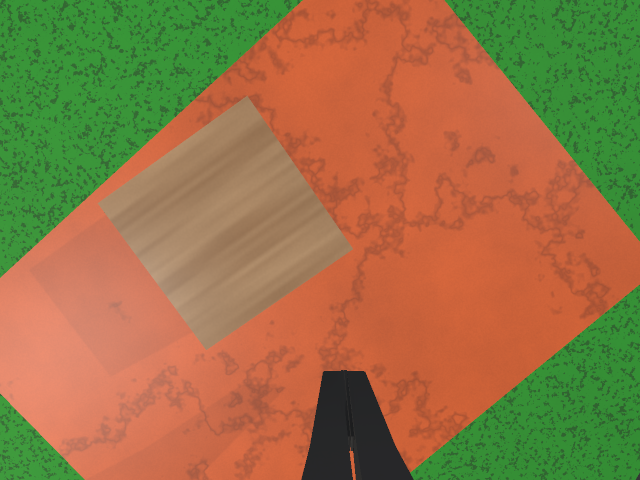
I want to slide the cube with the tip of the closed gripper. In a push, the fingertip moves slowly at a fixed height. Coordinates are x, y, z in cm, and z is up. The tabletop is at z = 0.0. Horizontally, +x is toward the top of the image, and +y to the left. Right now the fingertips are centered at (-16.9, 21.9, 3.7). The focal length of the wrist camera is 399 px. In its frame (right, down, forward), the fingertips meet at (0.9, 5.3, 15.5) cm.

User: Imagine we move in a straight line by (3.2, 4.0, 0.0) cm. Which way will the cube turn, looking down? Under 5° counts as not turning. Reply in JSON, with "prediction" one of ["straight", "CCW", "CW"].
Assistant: {"prediction": "CW"}

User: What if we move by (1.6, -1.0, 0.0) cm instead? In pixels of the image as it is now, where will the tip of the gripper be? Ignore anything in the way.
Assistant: (369, 335)

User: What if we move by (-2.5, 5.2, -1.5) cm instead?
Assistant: (220, 418)

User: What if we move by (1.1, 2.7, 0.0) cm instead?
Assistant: (273, 348)

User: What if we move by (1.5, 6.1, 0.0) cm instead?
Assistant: (185, 338)

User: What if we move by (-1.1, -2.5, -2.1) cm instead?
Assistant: (397, 379)
